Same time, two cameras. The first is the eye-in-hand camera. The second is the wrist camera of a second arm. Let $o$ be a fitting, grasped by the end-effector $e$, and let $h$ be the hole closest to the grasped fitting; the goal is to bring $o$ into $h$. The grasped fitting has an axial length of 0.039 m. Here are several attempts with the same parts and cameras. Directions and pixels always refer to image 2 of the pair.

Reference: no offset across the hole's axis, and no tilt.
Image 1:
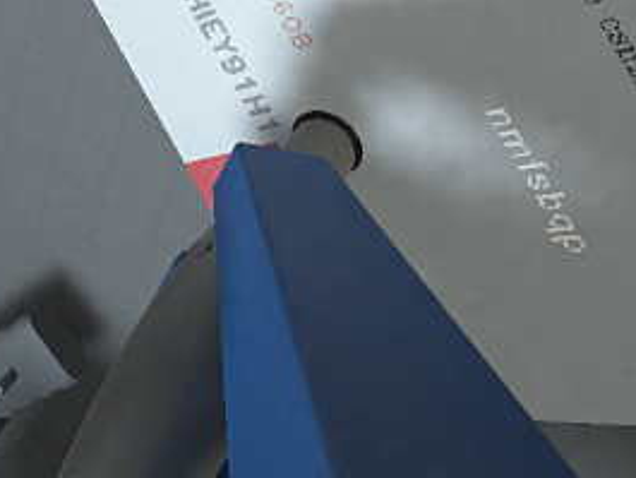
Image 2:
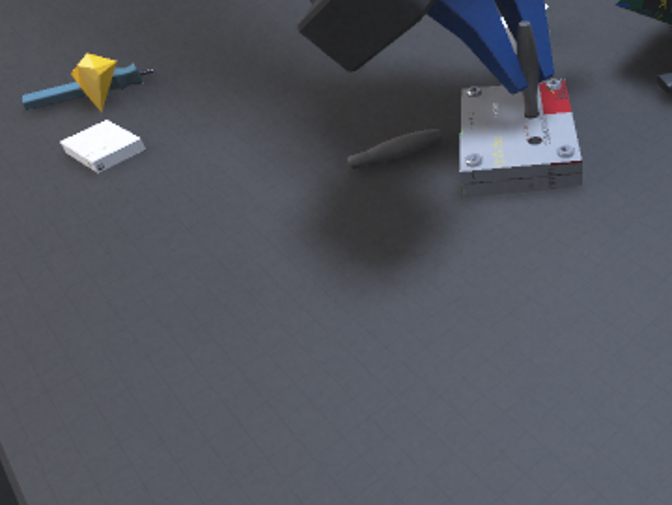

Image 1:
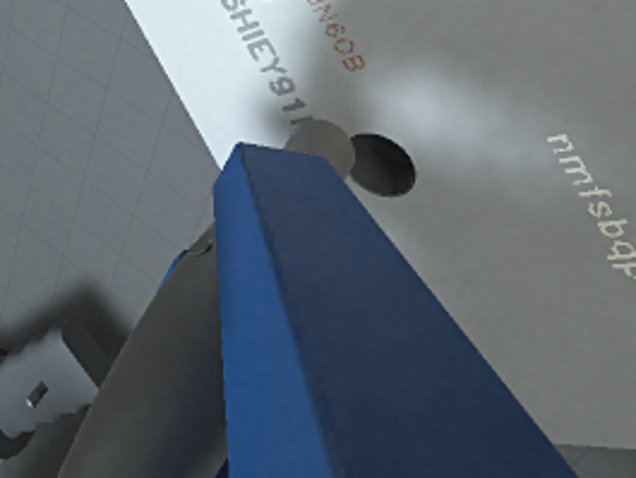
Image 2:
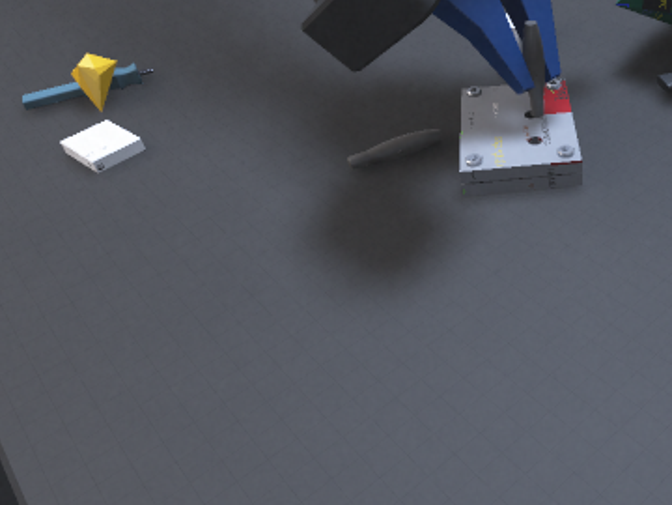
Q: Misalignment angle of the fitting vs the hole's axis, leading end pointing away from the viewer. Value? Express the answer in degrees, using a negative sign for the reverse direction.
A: 0
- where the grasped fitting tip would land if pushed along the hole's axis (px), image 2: [538, 118]

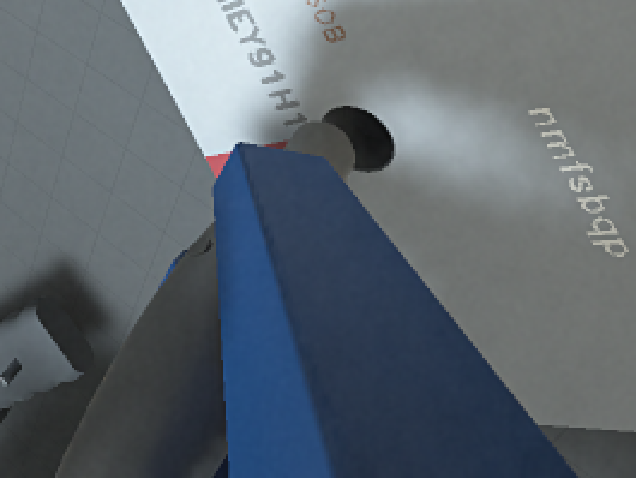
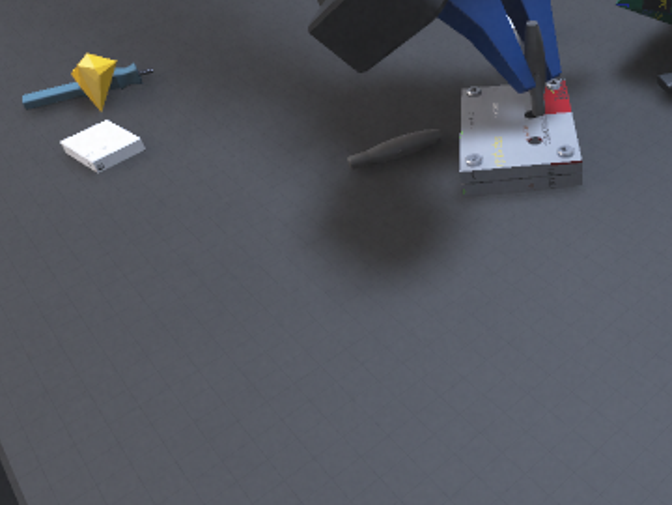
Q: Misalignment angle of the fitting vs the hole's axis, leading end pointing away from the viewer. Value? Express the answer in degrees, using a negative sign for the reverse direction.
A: 0
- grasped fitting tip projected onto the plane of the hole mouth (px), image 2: [538, 113]

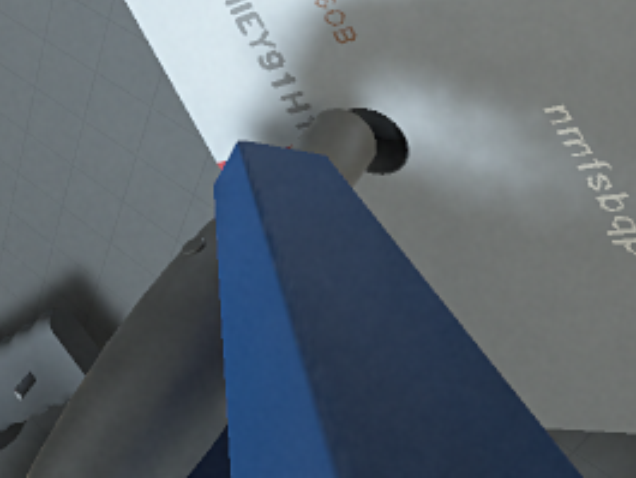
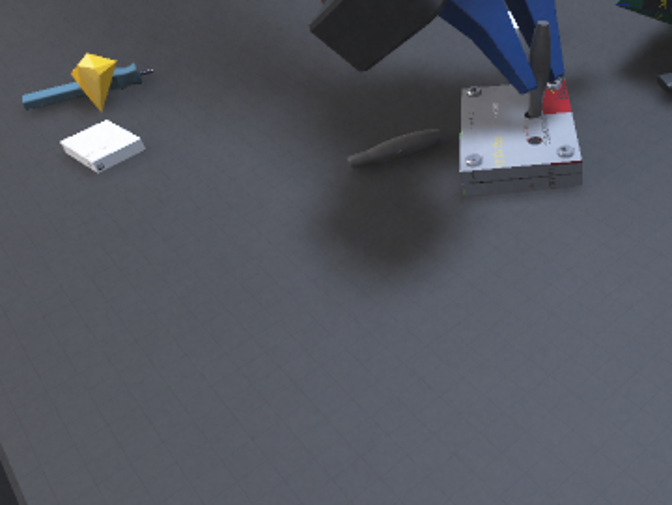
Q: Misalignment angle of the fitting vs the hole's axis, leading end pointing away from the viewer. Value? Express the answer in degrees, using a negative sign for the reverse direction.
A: -1
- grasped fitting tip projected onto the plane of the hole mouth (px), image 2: [534, 115]
